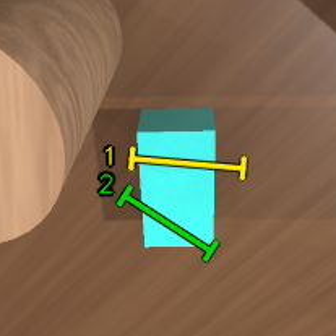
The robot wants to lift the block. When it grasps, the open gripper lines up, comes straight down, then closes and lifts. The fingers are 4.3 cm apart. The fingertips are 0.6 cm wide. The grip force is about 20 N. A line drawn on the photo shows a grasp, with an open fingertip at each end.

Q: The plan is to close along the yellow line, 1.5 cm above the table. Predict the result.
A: It's held firmly, and lifts cleanly.
